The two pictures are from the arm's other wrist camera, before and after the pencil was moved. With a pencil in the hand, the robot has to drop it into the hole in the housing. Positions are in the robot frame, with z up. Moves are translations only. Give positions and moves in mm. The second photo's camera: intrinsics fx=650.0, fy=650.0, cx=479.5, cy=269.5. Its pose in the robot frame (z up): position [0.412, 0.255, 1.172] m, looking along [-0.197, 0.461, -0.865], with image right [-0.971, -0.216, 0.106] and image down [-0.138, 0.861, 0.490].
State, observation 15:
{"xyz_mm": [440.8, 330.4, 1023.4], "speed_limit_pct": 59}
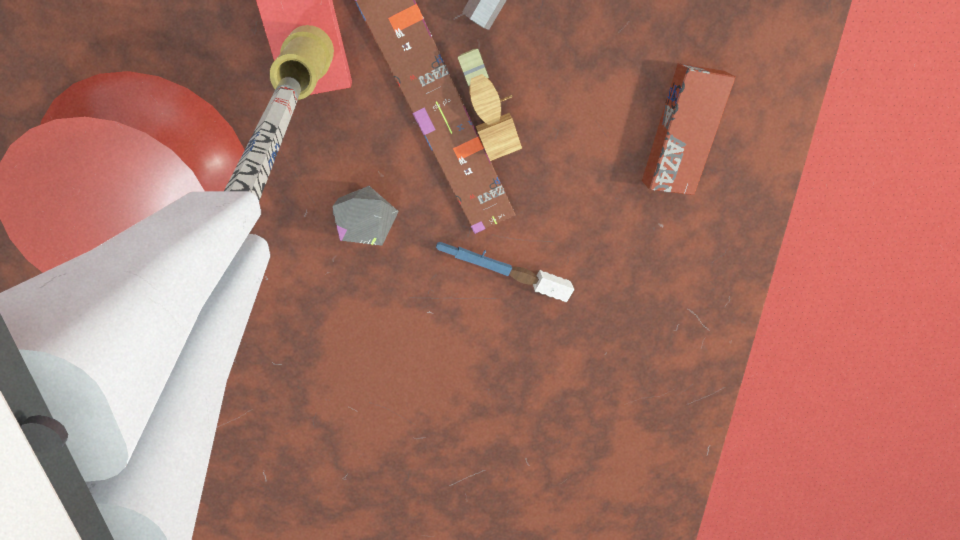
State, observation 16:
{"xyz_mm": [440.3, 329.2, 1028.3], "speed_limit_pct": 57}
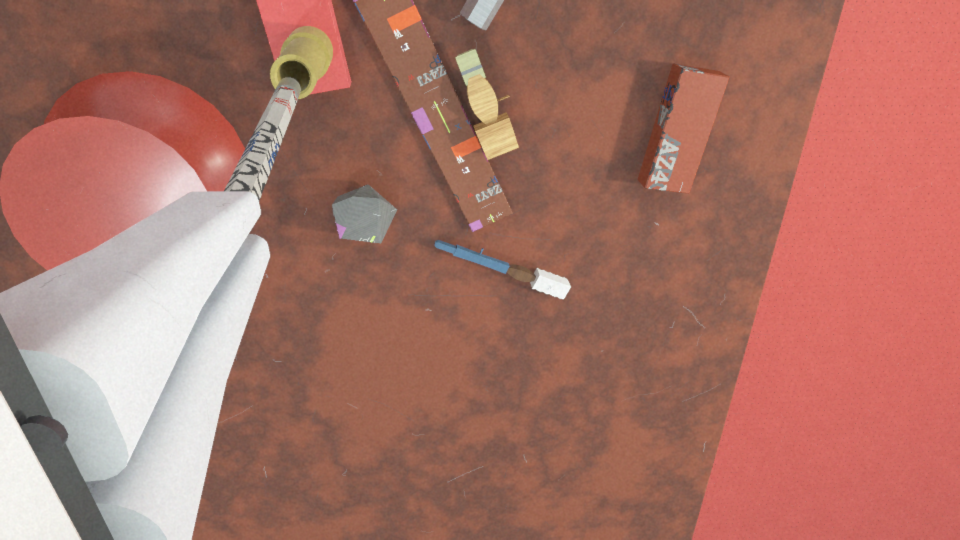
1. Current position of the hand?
[440.3, 329.2, 1028.3]

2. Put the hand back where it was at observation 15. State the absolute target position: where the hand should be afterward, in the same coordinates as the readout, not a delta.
[440.8, 330.4, 1023.4]
